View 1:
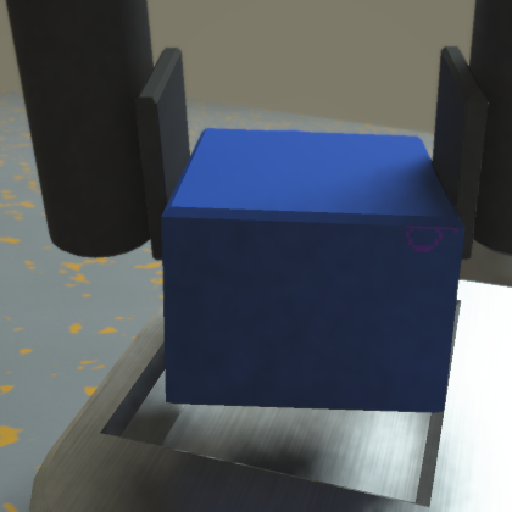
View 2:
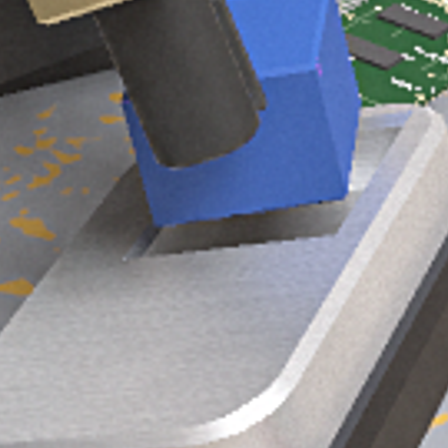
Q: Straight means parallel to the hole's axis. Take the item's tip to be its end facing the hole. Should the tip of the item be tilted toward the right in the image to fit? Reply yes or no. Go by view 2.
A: yes

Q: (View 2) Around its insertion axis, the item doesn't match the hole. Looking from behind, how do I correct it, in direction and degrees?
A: Clockwise by 15.1°

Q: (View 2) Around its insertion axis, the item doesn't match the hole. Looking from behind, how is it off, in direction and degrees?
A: Counter-clockwise by 15.1°

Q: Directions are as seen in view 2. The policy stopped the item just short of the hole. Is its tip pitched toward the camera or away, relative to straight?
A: Its tip is pitched away from the camera.
